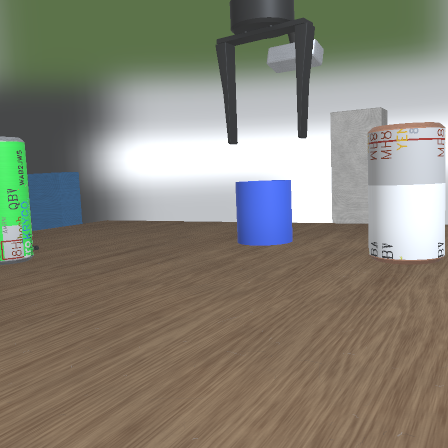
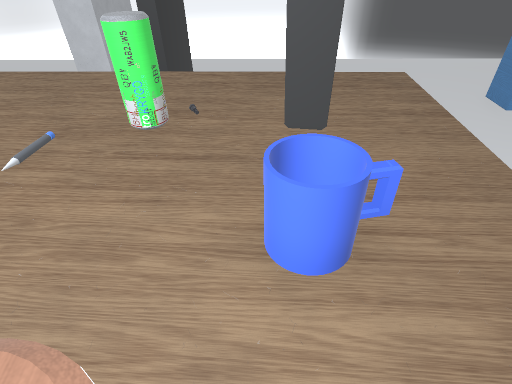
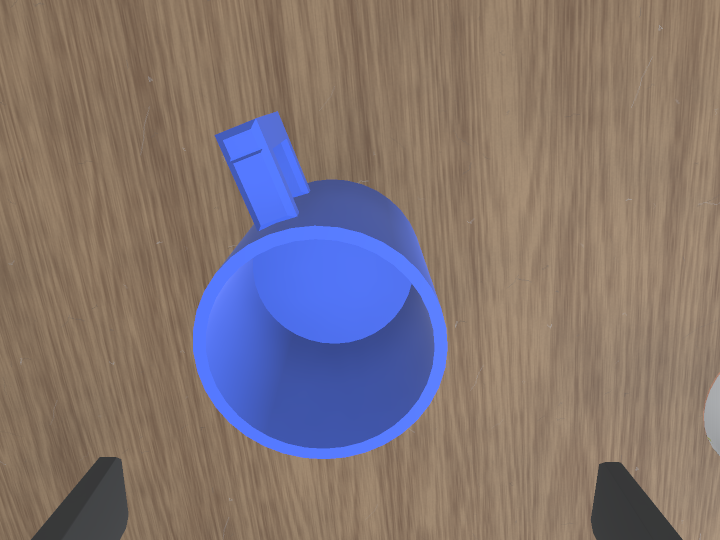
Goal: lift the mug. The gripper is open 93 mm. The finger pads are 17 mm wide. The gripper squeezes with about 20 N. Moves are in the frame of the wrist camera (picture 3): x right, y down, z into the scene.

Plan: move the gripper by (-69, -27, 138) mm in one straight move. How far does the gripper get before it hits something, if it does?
About 55 mm

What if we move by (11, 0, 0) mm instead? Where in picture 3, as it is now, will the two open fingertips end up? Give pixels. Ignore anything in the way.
(179, 487) and (649, 492)

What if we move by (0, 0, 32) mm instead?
(175, 440) and (544, 444)

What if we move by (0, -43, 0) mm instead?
(125, 270) and (594, 275)

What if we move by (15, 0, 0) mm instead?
(202, 487) and (672, 492)

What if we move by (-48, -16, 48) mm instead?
(21, 368) and (353, 371)

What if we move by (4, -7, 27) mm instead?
(186, 419) and (568, 423)

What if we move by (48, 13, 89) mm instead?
(364, 430) and (632, 432)

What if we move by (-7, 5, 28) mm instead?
(140, 465) and (519, 469)
